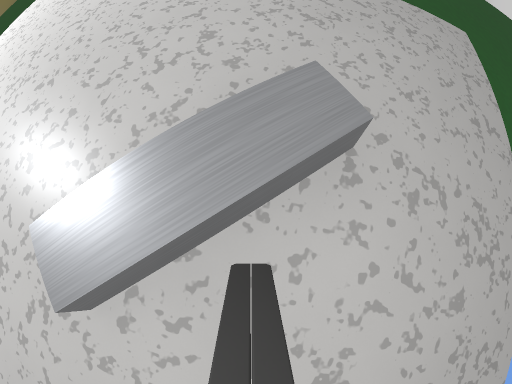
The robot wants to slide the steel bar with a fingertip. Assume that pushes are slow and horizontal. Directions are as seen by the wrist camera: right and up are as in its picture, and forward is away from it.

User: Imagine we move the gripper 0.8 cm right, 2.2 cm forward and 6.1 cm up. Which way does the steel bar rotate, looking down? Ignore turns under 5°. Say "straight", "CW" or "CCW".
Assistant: CCW
